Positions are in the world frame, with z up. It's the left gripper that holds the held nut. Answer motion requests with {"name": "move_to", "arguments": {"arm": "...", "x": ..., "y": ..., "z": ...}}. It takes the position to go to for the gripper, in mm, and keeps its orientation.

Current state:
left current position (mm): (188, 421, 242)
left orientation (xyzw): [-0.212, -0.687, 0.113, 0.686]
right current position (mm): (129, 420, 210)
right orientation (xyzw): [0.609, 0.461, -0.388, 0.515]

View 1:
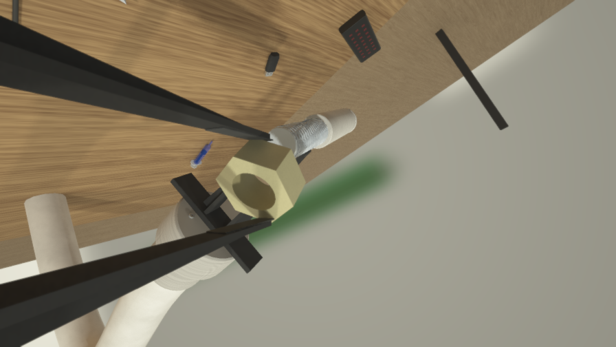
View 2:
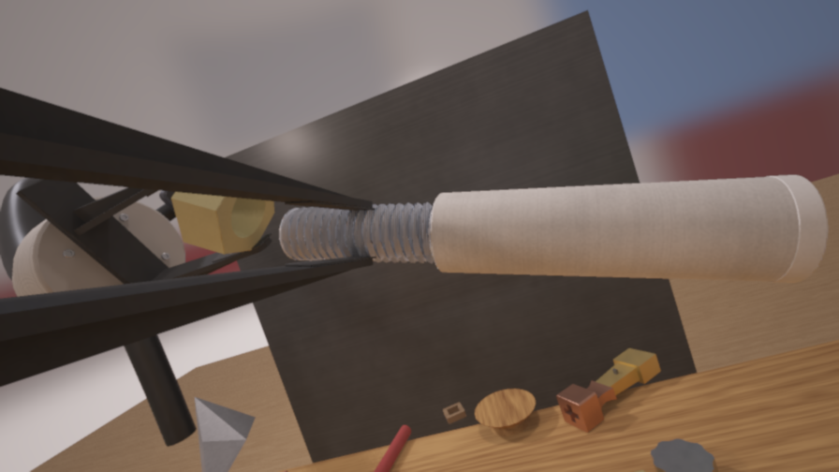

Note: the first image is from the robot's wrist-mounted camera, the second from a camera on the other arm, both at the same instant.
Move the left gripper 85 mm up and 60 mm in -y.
{"name": "move_to", "arguments": {"arm": "left", "x": 188, "y": 361, "z": 327}}
